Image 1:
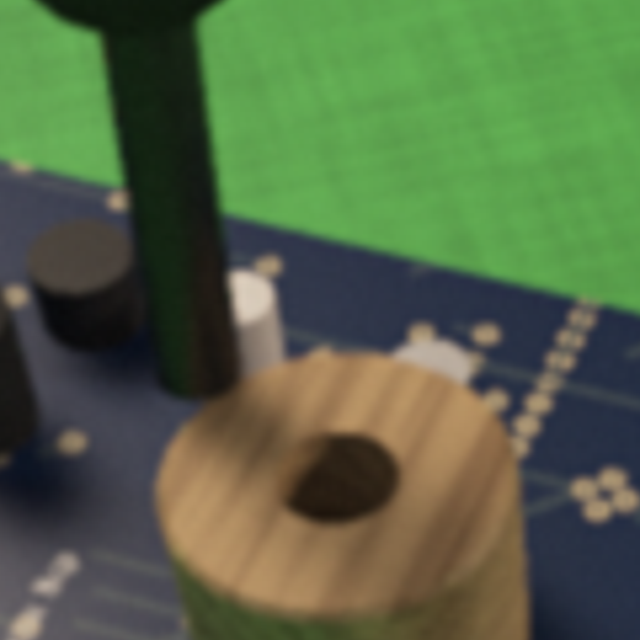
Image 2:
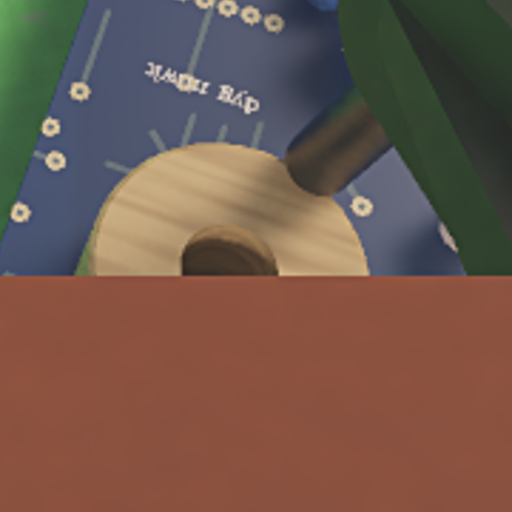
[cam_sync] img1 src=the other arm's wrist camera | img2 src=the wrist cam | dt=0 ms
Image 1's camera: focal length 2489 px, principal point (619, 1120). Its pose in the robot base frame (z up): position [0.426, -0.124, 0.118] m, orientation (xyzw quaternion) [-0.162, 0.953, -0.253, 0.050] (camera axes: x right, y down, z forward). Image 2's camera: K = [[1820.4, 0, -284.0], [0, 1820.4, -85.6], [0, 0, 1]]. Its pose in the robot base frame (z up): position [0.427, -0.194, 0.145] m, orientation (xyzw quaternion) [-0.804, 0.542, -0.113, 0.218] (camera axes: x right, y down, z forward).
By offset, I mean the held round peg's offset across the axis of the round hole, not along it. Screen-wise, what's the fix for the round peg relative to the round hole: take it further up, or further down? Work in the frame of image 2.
Take it further down on the screen.
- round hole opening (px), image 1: (337, 477)
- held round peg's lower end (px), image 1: (199, 373)
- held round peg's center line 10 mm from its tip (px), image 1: (174, 205)
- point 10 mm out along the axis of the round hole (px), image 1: (313, 327)
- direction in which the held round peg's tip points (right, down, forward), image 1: [-0.02, 0.59, 0.81]
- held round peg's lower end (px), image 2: (318, 163)
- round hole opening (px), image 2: (229, 271)
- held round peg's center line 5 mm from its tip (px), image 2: (344, 139)
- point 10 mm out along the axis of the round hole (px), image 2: (260, 223)
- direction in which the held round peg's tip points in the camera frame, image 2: [-0.05, 0.44, 0.90]
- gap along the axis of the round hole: 1 mm
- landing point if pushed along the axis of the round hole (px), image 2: (314, 169)
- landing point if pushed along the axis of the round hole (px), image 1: (202, 389)
